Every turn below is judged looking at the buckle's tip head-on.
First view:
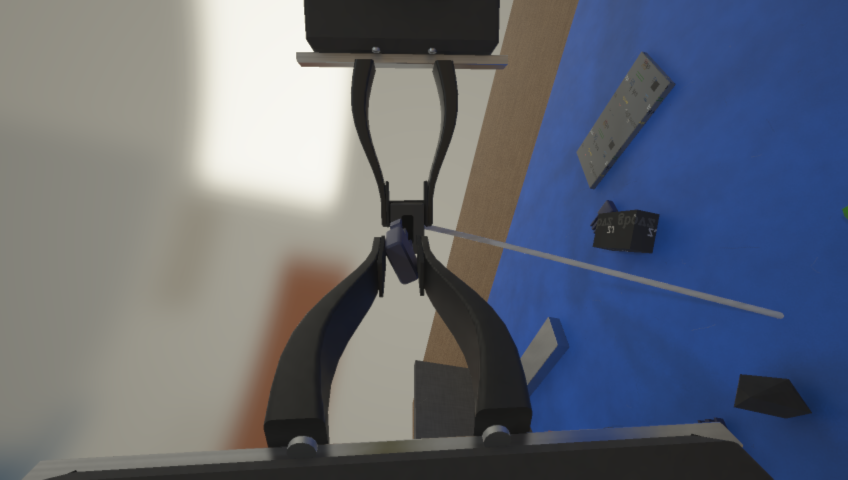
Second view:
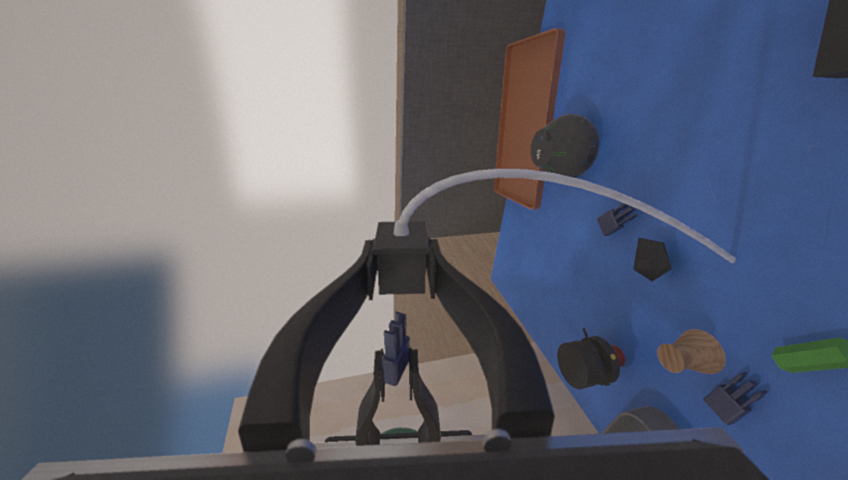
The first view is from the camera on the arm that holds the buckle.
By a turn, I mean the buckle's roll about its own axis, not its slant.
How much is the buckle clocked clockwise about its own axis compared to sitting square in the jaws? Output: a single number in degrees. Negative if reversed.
24

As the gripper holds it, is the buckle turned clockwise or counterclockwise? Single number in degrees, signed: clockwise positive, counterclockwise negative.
24
